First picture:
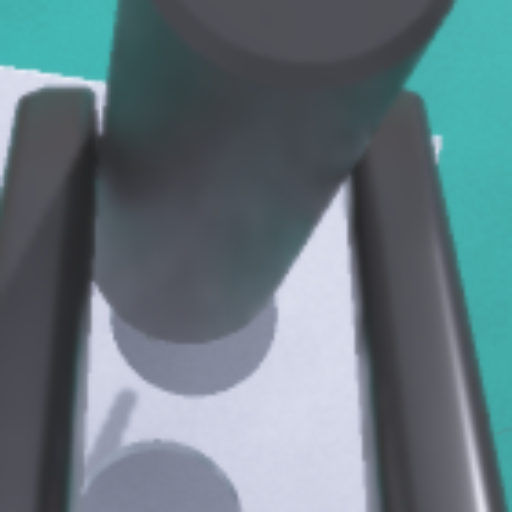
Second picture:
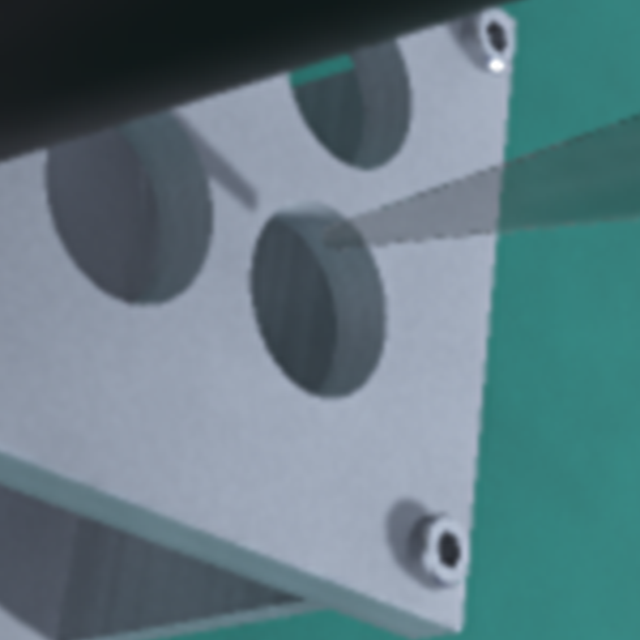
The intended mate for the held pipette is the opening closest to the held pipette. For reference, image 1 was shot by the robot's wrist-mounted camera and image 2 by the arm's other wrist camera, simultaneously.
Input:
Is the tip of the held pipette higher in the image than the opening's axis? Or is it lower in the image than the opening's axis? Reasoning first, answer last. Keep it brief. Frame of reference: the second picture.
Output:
Tip at (329, 238), opening at (321, 298)
Gap along the axis ≈ 3.4 mm
Pushed straight in, it lands at (298, 246)
Its miss has a component of 56.0 px toward the top of the picture
Scale that way ≈ 11.8 px/mm
Offset = 56.0 / 11.8 = 4.7 mm
=> higher
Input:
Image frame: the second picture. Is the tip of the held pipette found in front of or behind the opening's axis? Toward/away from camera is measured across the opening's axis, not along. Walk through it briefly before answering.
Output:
The second picture: tip at (329, 238), opening at (321, 298)
The first picture: tip at (154, 332), opening at (193, 312)
Let g be the gap along the axis, d the offset away from the second picture's camera, and s the offset downward in the second picture
s ≈ -4.7 mm
In the second picture it looks 1.8 mm out along the axis: 0.78 g + 0.63 d + 0.01 s = 1.8
In the first picture it looks -2.2 mm out along the axis: 0.24 g + 0.88 d + 0.41 s = -2.2
Solving: g = 3.4 mm, d = -1.2 mm
=> in front
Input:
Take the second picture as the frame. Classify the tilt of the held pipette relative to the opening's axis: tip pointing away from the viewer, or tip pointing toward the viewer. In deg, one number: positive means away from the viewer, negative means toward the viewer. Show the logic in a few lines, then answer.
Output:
If it were straight, the held pipette would be seen about 52° from end-on
It's seen about 46° from end-on
Its back end leans 52 - 46 = 6° toward the viewer, so its tip points away from the viewer
=> 6
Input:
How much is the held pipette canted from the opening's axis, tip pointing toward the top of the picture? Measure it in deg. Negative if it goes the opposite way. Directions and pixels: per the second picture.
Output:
2
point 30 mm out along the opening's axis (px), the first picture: (196, 232)
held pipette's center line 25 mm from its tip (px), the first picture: (170, 288)
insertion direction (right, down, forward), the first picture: [0.03, 0.42, 0.91]
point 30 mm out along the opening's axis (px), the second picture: (616, 223)
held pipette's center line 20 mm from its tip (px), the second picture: (513, 196)
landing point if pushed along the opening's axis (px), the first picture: (154, 339)
